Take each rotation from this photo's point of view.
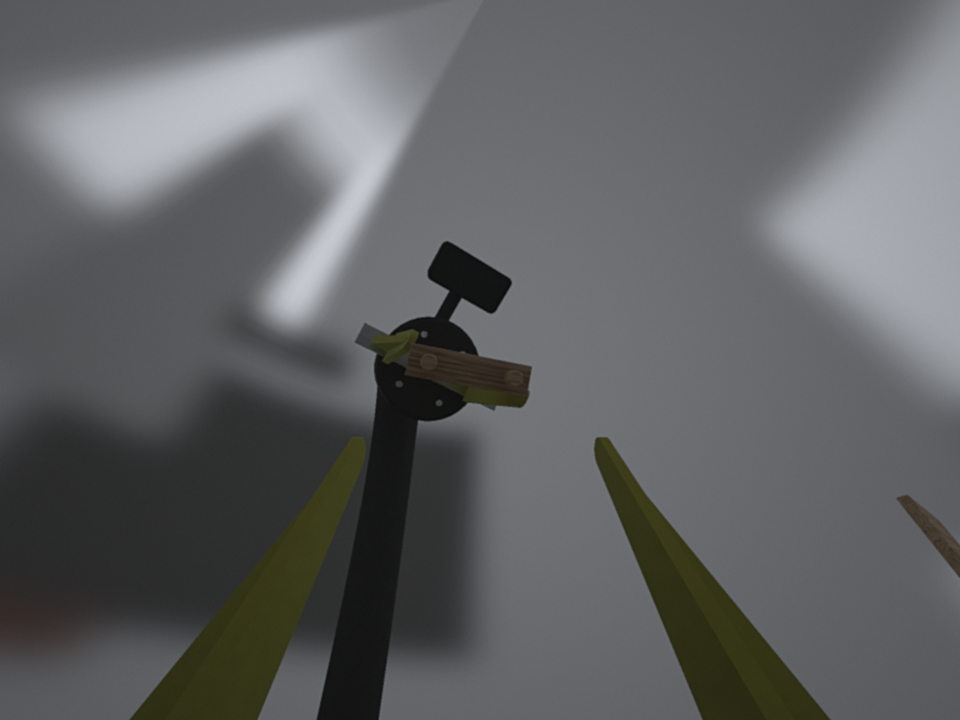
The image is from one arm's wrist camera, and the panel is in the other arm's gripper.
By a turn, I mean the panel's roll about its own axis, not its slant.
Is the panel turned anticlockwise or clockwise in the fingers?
Anticlockwise
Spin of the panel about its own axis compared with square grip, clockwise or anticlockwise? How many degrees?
Anticlockwise, 16 deg
